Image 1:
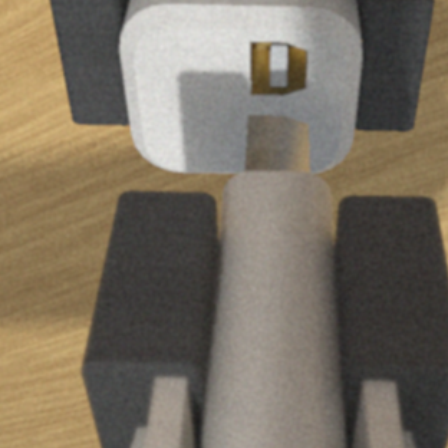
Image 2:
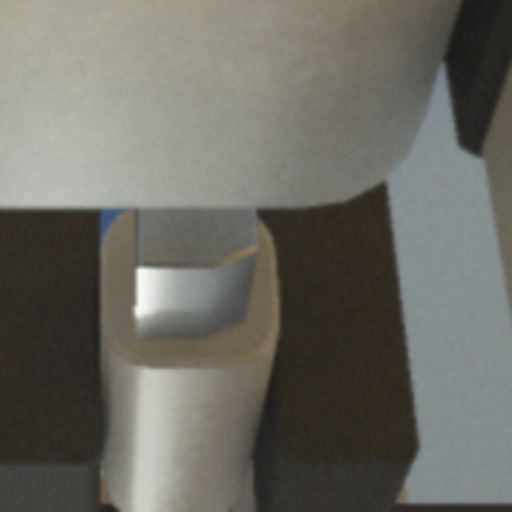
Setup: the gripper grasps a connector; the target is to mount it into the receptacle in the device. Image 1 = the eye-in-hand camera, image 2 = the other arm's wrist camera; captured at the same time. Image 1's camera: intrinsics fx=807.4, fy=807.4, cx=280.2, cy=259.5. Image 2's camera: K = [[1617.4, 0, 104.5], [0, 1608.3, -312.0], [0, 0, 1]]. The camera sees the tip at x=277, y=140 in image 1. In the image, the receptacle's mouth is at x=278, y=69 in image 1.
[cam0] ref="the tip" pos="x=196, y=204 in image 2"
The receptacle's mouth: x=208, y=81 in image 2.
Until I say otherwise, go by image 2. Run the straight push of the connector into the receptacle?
Yes. It's lined up and straight, so slide it straight in.
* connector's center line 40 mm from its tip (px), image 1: x=274, y=419
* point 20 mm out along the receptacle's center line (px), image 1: x=277, y=163
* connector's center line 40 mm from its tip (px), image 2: x=175, y=417
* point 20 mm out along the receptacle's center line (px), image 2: x=194, y=233
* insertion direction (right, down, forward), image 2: [0.00, -0.67, -0.74]
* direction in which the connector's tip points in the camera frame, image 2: [0.00, -0.67, -0.74]
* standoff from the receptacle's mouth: 16 mm
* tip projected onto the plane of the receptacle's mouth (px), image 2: x=208, y=81
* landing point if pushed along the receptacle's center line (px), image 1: x=278, y=69
